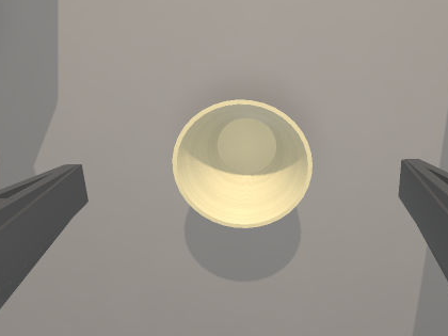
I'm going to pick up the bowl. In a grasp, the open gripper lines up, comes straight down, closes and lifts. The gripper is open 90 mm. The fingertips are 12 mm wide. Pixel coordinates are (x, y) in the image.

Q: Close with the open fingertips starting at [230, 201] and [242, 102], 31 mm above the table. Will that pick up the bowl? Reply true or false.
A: false
